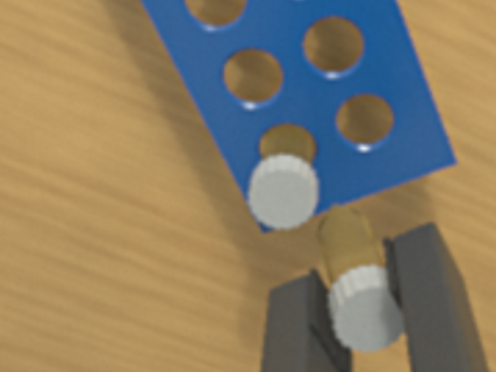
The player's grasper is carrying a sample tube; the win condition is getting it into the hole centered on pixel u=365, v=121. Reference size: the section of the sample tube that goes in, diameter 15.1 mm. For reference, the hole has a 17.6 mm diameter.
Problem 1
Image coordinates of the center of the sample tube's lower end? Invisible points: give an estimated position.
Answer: (335, 209)
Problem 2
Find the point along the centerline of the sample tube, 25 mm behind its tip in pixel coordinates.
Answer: (350, 252)
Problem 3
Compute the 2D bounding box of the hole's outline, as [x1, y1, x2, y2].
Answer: [336, 95, 393, 147]
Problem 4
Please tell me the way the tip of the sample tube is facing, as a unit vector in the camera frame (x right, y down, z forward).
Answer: [-0.19, -0.39, 0.90]
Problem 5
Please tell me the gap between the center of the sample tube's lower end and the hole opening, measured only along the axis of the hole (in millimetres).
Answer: 14.1
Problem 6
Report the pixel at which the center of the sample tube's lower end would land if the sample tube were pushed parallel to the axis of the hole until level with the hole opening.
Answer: (335, 187)
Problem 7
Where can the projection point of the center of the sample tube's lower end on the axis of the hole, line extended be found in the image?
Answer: (367, 141)
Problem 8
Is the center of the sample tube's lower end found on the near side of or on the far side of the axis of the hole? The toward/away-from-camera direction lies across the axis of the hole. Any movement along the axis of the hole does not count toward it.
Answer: Far side
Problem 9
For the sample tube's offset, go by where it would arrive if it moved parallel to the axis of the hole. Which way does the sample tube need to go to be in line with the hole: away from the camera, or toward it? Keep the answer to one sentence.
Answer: It needs to go toward the camera.
